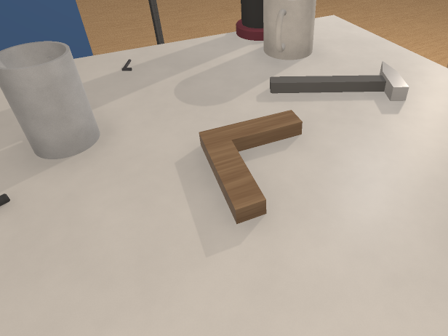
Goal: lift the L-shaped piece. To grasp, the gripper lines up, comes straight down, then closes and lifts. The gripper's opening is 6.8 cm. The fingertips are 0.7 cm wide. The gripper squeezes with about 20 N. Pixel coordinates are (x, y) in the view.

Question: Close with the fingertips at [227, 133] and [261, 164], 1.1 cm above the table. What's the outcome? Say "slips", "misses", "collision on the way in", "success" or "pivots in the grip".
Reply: collision on the way in
